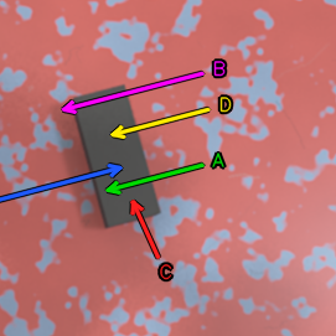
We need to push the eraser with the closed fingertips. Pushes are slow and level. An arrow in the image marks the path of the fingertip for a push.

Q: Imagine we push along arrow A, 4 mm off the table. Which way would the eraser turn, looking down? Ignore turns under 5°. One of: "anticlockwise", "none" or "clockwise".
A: clockwise
